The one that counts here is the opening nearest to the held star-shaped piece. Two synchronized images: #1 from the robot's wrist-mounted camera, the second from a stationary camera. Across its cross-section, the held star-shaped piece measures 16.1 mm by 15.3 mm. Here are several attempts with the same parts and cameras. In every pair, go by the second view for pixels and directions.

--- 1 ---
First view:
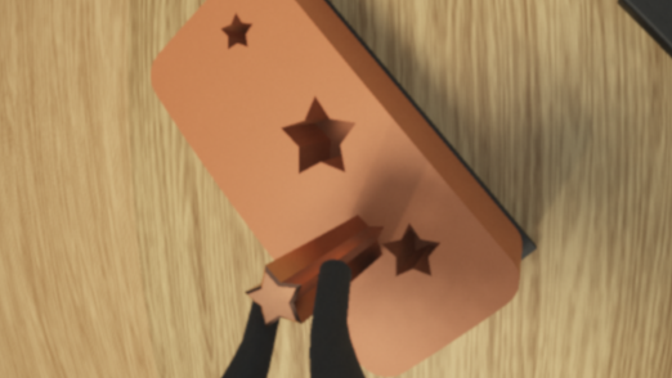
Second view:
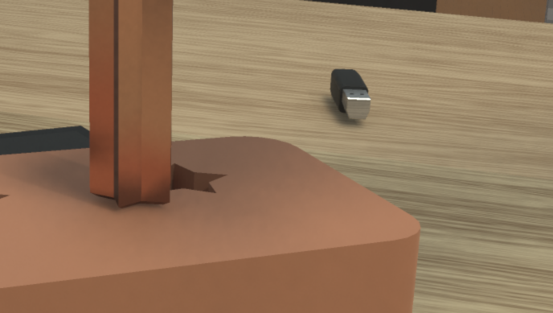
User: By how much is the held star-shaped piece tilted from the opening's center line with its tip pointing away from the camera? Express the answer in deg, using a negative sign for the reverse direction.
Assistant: 1
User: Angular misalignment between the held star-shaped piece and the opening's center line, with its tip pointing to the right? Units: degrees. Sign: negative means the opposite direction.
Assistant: 2
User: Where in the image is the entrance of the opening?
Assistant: (180, 179)

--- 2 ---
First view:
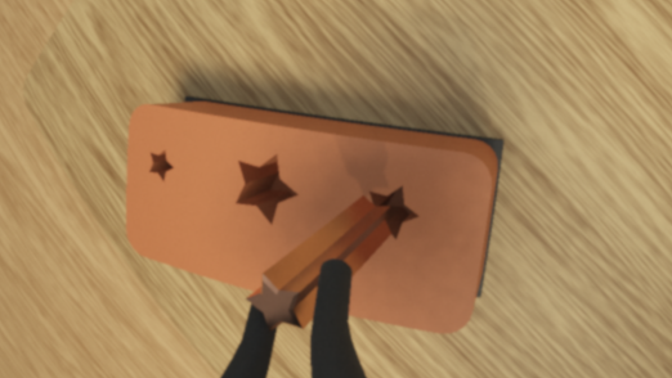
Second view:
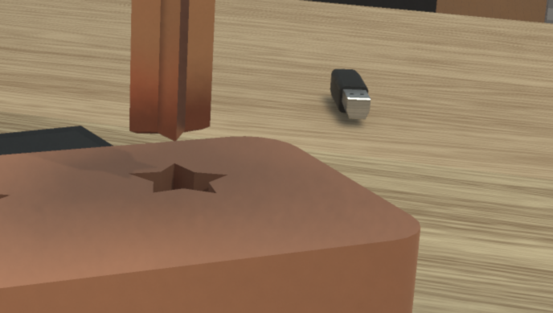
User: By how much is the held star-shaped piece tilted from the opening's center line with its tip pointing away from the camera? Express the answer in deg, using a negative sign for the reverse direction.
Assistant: 7
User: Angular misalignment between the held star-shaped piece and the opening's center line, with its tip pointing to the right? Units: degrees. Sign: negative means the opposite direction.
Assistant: 1
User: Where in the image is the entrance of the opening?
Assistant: (180, 179)
